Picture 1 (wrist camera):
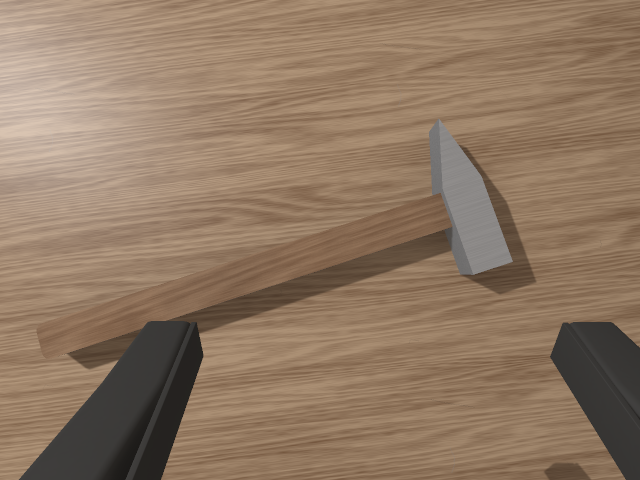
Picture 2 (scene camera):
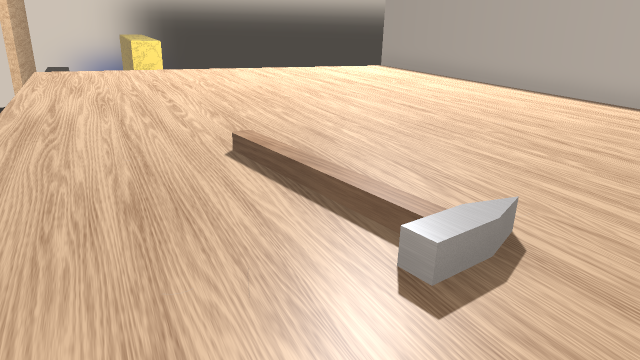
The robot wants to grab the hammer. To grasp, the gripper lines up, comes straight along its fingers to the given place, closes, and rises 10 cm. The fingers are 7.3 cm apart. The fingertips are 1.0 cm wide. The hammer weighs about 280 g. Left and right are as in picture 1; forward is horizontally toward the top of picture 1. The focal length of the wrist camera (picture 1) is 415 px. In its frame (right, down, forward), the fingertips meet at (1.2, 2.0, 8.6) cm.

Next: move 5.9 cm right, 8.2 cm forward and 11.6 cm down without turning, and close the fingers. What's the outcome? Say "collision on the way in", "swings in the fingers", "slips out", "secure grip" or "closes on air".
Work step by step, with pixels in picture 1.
Open fingertips: (393, 136) and (540, 135)
Their height above the table: 3.5 cm
Way in: clear.
Between the pads: nothing. They close 1.3 cm short of it.
Answer: closes on air

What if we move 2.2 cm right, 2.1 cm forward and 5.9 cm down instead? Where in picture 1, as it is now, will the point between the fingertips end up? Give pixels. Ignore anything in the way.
(419, 252)

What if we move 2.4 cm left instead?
(262, 338)

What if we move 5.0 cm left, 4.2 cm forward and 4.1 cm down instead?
(199, 183)

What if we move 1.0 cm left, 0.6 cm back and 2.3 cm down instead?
(329, 349)

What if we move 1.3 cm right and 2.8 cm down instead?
(410, 324)

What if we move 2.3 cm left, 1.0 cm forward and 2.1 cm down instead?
(276, 285)

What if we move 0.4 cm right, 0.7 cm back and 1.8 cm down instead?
(385, 356)

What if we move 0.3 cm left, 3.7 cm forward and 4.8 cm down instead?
(348, 201)
